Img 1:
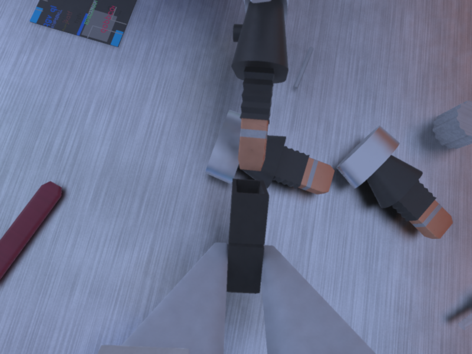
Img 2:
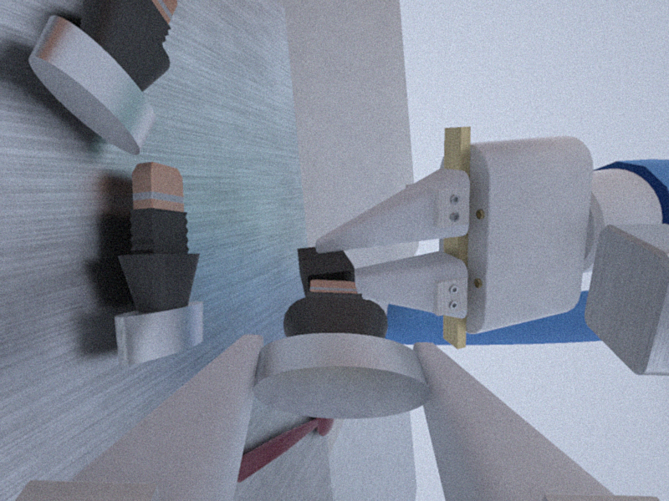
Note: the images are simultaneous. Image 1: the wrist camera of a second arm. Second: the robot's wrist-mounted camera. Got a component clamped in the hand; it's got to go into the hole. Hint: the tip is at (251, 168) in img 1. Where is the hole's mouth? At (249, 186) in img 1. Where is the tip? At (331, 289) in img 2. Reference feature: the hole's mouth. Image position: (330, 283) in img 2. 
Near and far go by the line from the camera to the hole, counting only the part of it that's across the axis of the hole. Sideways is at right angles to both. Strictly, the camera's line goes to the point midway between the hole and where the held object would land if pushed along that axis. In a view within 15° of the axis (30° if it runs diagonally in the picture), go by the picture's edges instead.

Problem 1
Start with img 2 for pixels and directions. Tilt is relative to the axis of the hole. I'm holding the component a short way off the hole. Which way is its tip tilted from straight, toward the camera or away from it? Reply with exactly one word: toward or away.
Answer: away
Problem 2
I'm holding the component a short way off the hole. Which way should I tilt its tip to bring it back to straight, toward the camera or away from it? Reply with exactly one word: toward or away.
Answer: toward
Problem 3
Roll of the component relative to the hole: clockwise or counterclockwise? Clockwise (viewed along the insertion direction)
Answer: Clockwise
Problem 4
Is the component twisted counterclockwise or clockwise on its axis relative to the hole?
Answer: Clockwise
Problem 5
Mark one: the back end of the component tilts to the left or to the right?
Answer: left
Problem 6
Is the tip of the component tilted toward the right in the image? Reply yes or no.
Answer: yes
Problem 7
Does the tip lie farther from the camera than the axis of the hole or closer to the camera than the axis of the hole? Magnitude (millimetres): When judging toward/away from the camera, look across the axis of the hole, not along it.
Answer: Closer, 0.4 mm
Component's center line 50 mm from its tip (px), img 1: (265, 19)
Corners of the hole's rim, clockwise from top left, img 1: (236, 179), (260, 181), (264, 194), (236, 192)
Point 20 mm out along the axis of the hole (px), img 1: (253, 130)
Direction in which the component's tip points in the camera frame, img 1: [-0.09, 0.99, 0.13]
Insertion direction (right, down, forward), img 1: [-0.07, 0.97, 0.23]
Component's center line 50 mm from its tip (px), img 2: (339, 353)
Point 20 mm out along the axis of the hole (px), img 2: (338, 303)
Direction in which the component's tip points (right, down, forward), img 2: [-0.06, -0.25, 0.97]
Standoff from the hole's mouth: 6.6 mm
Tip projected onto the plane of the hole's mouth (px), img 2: (329, 283)
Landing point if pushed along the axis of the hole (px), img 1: (250, 186)
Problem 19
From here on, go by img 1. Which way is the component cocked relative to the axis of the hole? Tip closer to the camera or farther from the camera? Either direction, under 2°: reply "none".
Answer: Closer
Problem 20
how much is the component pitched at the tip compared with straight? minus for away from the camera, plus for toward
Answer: +6°
